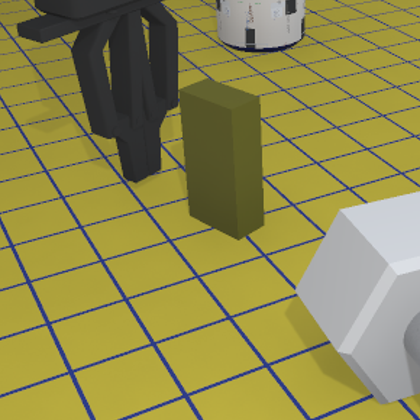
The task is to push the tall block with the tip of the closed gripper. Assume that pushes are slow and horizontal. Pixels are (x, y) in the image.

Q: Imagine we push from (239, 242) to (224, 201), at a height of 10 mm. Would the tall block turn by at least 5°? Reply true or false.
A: true
